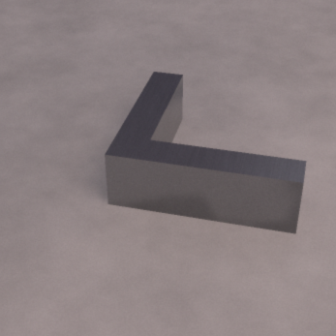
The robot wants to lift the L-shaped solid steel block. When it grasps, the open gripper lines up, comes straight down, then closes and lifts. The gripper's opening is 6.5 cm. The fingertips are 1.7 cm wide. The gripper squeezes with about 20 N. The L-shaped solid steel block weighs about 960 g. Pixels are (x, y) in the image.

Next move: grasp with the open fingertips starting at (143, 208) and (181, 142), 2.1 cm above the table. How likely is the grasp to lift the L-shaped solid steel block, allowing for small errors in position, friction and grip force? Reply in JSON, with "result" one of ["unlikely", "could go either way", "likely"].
{"result": "likely"}
